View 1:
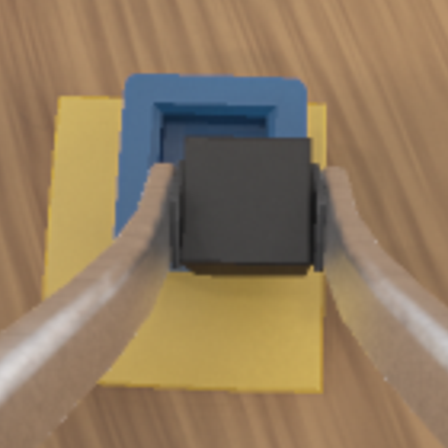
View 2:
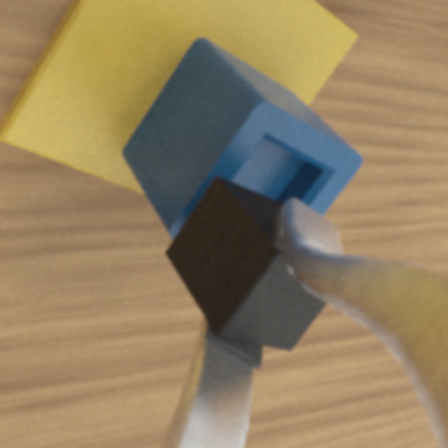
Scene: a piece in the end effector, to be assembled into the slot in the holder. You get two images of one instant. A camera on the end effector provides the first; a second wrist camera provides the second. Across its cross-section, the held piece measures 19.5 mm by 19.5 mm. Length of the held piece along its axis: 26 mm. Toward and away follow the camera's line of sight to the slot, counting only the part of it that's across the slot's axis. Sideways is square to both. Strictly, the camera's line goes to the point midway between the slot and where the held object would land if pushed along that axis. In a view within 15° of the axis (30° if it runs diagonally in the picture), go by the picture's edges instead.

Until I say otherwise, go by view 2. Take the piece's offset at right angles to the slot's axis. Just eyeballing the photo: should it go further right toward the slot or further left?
It should go further right.

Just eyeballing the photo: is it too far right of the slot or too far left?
It's too far left.

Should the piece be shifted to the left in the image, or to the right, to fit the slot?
It should be shifted to the right.

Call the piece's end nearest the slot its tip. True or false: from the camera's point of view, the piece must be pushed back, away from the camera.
True

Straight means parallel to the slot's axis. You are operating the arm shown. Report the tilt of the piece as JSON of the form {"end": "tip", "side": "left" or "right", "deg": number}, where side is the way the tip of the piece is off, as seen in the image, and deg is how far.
{"end": "tip", "side": "left", "deg": 2}

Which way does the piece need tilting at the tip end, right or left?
Right
